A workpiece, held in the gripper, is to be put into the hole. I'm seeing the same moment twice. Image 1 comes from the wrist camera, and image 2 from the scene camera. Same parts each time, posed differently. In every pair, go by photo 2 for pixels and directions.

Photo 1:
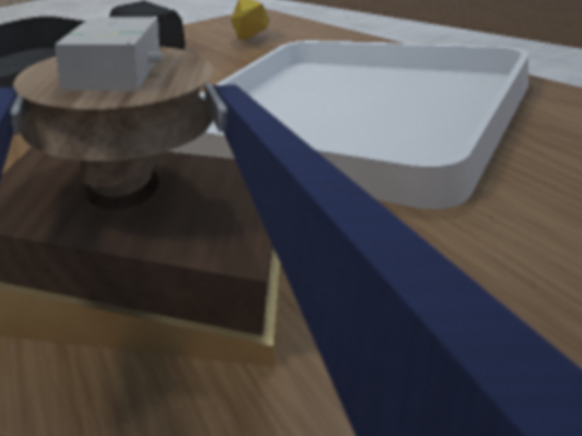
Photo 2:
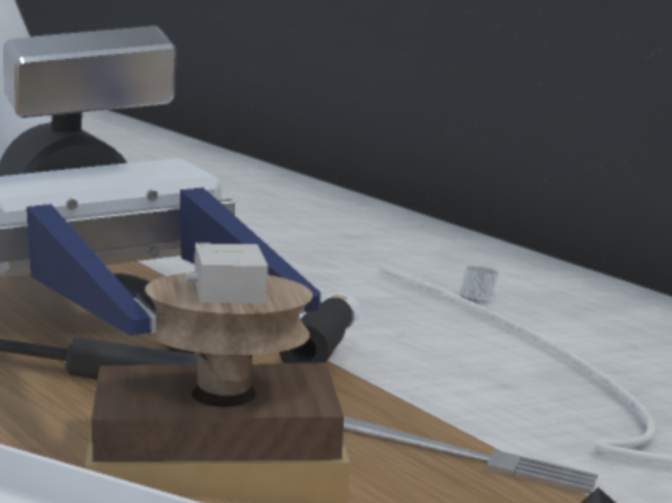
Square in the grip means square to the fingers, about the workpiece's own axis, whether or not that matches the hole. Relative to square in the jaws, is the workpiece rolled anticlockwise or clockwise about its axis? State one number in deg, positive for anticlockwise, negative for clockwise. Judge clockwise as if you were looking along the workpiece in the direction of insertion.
-16

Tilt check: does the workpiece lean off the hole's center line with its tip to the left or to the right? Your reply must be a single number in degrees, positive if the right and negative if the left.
-3

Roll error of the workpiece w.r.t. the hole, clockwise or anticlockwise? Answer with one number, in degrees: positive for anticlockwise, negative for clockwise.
+3

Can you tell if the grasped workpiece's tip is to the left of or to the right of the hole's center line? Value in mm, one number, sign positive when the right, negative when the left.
-0.1

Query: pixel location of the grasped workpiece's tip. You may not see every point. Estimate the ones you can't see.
(223, 384)

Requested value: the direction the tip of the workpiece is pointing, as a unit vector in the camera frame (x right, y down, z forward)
[-0.02, 0.91, 0.40]

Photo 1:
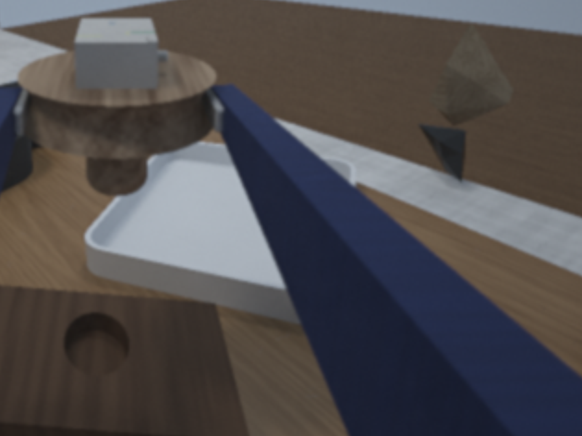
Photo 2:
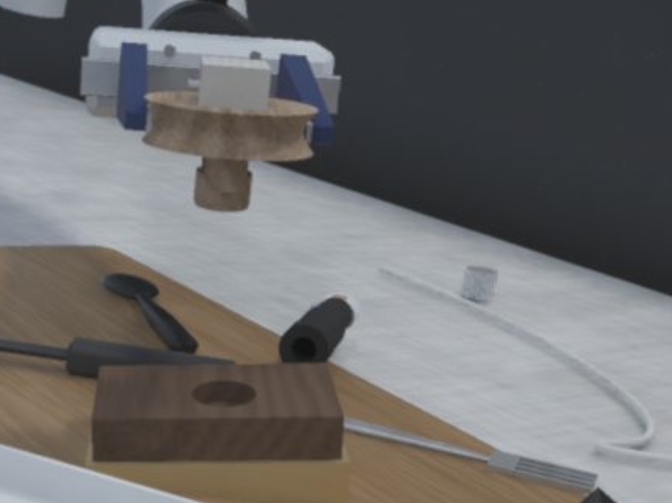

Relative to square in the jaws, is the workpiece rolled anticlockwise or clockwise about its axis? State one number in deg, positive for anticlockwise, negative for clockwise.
-2

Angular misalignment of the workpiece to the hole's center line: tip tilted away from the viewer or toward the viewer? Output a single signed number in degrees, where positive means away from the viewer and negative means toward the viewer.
-1

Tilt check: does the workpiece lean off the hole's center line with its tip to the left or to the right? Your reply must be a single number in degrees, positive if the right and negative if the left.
-5

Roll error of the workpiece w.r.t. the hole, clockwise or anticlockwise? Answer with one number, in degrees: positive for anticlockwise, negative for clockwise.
0

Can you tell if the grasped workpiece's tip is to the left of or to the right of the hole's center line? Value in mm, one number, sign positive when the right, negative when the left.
-1.2

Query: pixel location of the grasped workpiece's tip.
(221, 205)

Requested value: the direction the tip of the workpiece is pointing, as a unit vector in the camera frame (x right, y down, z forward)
[-0.07, 0.92, 0.40]

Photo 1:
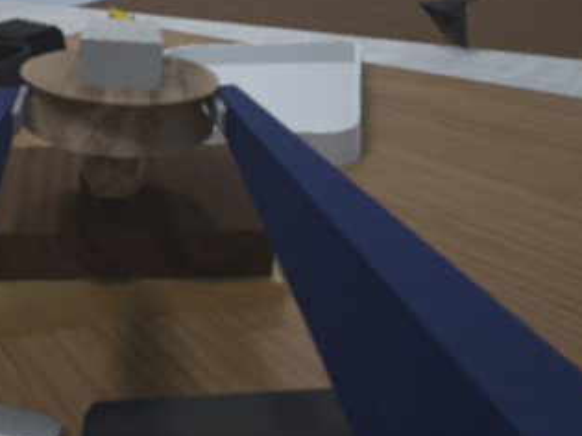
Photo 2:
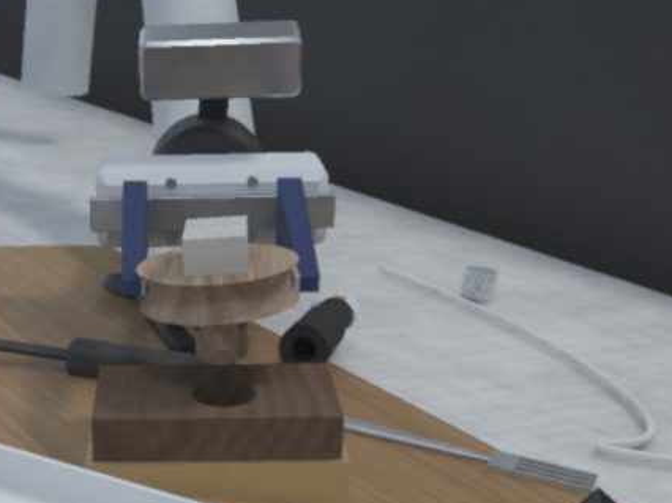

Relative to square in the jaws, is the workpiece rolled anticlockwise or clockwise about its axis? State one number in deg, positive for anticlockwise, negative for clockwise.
-3

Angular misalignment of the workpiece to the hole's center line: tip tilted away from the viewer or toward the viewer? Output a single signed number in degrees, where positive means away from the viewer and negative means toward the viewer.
+1

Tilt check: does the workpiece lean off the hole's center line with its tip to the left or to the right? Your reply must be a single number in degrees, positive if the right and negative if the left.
+3

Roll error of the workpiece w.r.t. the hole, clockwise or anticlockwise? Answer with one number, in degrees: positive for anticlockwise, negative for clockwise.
-3

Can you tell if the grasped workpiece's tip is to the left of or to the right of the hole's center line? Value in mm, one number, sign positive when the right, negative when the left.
-0.5

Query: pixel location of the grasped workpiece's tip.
(222, 353)

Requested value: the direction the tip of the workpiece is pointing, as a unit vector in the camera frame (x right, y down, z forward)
[0.09, 0.91, 0.41]

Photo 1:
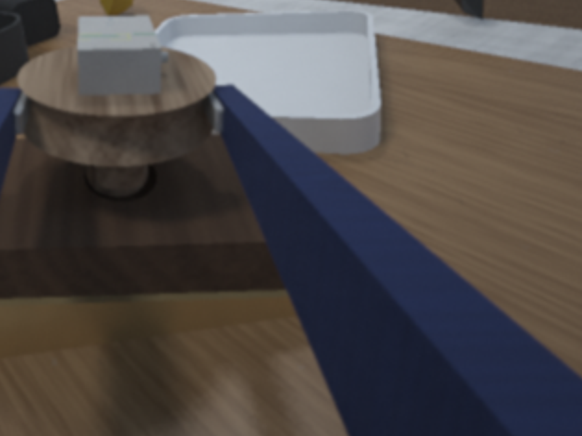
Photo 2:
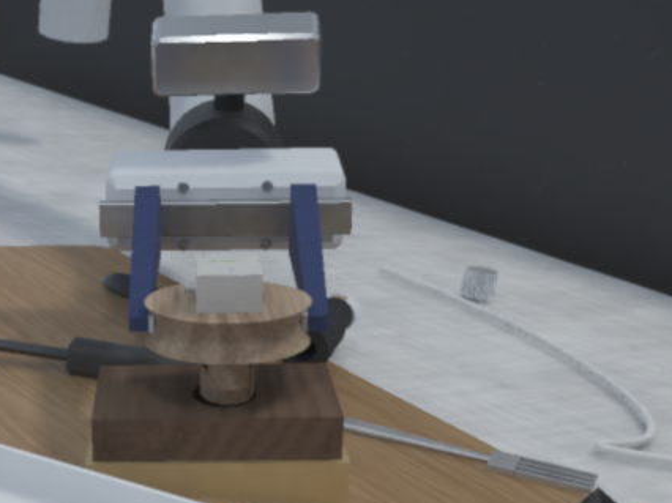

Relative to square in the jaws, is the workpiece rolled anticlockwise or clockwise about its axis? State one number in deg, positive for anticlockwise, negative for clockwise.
+1

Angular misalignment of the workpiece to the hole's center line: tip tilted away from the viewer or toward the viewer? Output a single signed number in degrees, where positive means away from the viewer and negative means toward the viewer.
0

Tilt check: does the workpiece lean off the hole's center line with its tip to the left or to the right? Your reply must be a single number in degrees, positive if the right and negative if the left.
0

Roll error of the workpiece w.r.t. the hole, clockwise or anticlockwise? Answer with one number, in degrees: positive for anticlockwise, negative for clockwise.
0

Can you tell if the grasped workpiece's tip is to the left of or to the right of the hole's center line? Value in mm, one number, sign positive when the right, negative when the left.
+1.1

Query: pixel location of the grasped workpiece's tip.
(227, 393)

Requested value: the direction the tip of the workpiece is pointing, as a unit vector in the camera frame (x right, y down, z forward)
[0.03, 0.91, 0.40]

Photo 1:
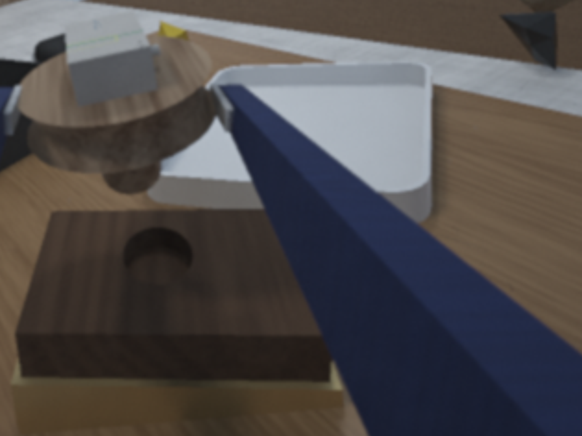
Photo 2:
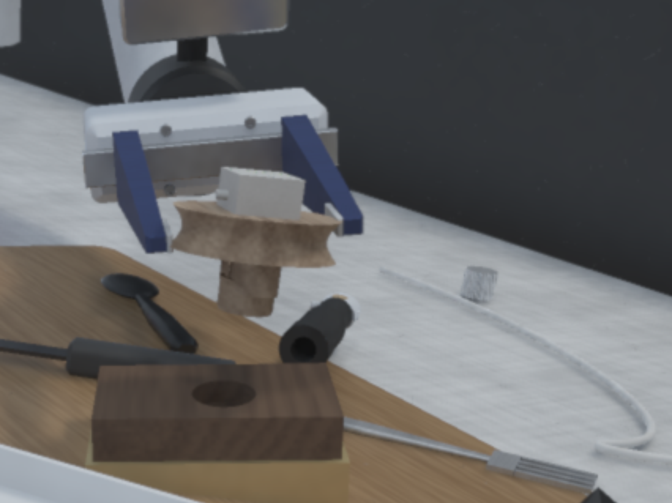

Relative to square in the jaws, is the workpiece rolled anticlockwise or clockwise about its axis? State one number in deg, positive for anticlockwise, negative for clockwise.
+5

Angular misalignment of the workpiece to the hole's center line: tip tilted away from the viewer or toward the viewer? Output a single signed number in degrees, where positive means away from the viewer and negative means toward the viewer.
-6

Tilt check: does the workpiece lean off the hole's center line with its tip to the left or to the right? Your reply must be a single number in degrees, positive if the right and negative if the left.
-7

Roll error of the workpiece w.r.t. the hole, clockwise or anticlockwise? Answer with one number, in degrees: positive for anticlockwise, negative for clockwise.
+9

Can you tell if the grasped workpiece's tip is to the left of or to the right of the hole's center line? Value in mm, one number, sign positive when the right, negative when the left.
+6.6

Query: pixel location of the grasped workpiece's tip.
(244, 310)

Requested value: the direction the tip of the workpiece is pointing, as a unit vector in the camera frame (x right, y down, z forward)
[-0.10, 0.95, 0.31]
